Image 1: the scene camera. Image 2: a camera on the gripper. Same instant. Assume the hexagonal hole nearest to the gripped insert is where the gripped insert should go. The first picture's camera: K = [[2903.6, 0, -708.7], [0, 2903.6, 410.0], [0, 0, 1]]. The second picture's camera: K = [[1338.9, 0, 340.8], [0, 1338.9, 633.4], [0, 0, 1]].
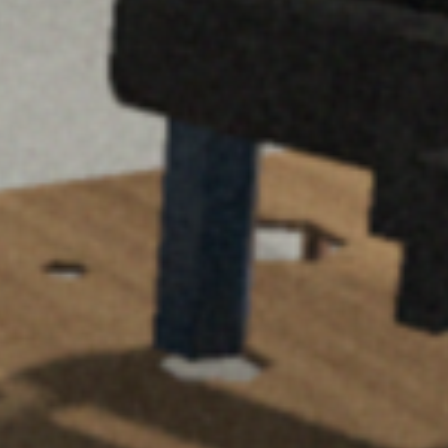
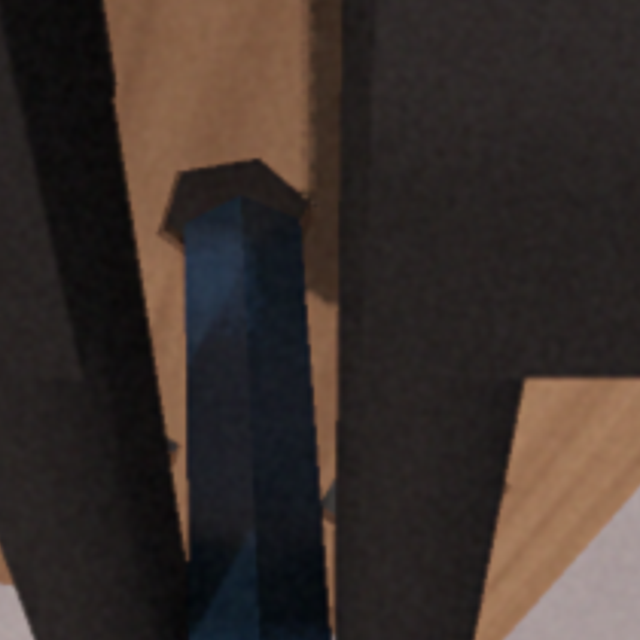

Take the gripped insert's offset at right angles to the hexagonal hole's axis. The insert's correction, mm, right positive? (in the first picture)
2 mm
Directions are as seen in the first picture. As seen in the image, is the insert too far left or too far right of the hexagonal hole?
Too far left
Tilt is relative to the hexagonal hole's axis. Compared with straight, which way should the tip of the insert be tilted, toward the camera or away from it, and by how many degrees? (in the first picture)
Toward the camera, 2°
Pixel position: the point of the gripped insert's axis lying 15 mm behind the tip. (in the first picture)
[207, 240]
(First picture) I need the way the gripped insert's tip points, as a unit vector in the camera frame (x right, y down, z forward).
[0.06, 0.91, 0.41]
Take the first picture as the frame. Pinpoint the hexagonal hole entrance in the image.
[211, 359]
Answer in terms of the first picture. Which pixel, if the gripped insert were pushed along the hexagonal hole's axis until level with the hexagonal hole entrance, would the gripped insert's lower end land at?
[198, 356]
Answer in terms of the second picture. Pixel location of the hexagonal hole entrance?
[237, 221]
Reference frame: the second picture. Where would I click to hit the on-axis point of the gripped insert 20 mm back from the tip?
[250, 395]
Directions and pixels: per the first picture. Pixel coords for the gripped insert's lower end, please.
[199, 343]
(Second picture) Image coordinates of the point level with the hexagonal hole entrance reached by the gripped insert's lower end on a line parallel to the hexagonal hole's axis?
[244, 234]
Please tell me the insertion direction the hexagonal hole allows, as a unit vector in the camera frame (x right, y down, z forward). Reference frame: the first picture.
[0.04, 0.92, 0.38]
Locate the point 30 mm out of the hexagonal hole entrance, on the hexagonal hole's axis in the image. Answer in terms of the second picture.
[235, 452]
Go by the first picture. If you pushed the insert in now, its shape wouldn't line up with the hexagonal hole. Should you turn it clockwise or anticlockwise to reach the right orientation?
Turn it clockwise.
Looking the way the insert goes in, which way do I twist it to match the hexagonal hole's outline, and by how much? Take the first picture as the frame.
Clockwise, 19°
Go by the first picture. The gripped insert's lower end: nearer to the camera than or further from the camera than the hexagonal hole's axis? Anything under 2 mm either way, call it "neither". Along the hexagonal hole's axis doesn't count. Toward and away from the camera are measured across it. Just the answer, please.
neither
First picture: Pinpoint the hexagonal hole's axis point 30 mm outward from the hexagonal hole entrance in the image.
[231, 148]
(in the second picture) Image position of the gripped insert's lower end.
[244, 247]
